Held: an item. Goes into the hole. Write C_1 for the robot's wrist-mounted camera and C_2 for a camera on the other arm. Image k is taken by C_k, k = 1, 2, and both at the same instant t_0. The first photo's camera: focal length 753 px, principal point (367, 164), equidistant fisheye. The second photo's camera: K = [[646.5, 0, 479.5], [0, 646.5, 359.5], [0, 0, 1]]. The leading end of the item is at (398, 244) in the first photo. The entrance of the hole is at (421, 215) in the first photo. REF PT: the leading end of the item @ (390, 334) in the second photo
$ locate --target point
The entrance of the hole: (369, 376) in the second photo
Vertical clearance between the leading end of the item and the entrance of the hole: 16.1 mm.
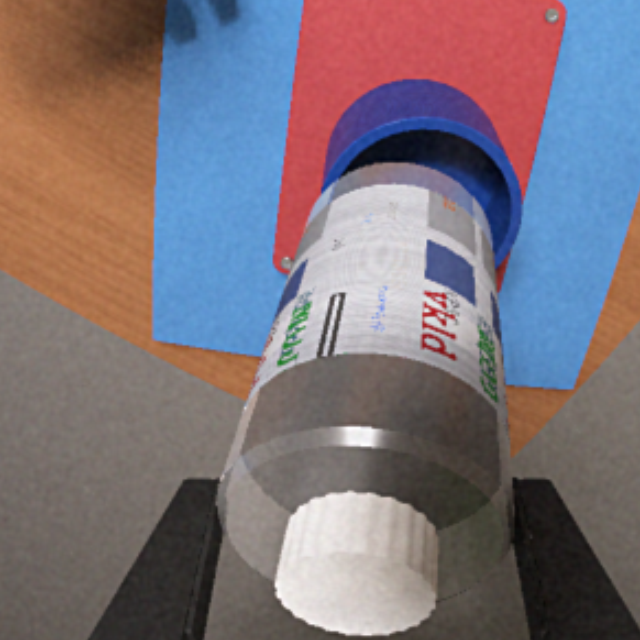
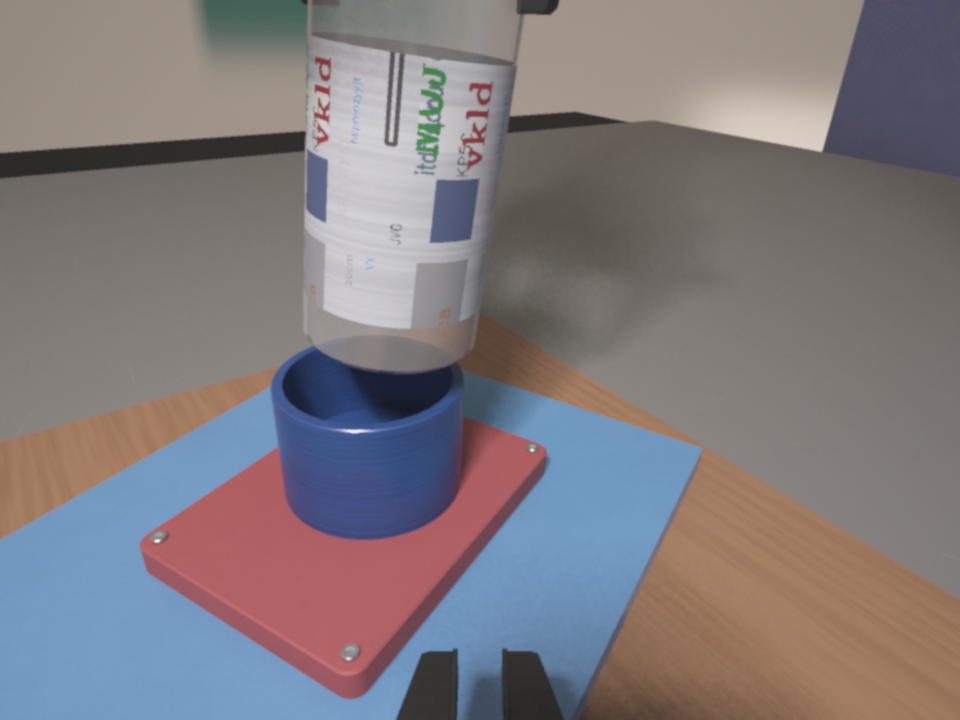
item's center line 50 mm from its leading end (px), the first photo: (384, 359)
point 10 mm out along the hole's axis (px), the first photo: (424, 230)
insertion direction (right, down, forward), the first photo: [0.00, -0.37, 0.93]
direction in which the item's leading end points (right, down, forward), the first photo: [0.09, -0.42, 0.90]
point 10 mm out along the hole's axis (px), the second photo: (367, 348)
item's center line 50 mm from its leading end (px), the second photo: (404, 169)
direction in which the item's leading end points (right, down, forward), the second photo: [-0.14, 0.87, 0.47]
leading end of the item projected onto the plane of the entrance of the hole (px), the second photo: (391, 380)
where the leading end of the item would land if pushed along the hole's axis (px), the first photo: (396, 218)

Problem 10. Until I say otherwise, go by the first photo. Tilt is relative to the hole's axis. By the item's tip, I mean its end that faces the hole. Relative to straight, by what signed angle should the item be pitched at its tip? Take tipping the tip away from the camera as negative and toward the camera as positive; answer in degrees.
-2°

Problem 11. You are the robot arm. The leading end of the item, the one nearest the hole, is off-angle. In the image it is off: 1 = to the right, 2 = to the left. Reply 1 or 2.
1

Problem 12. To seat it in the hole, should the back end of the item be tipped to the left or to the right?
right
